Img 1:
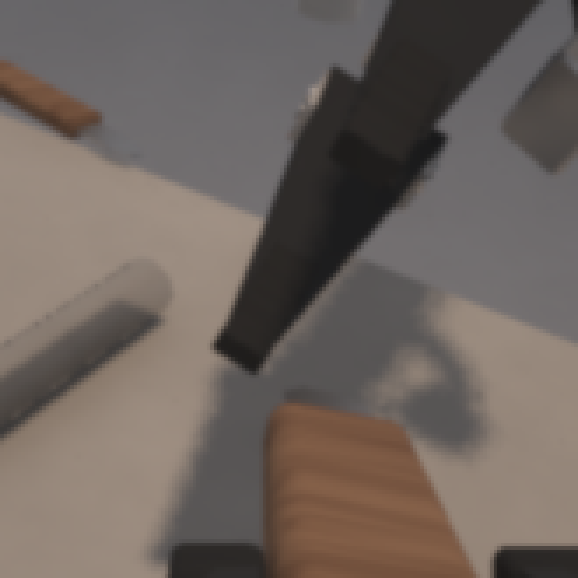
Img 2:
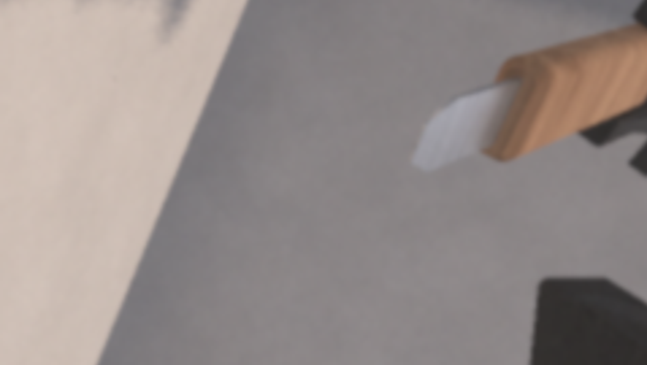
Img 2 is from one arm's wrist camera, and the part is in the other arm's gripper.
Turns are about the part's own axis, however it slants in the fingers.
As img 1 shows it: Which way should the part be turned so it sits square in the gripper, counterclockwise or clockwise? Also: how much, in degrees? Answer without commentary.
Counterclockwise, 10.5°
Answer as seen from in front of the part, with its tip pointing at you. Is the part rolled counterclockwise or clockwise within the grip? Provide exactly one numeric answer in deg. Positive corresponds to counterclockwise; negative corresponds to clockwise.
10.5
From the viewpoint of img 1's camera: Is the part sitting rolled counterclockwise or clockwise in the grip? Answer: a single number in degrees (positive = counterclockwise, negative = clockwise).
-10.5
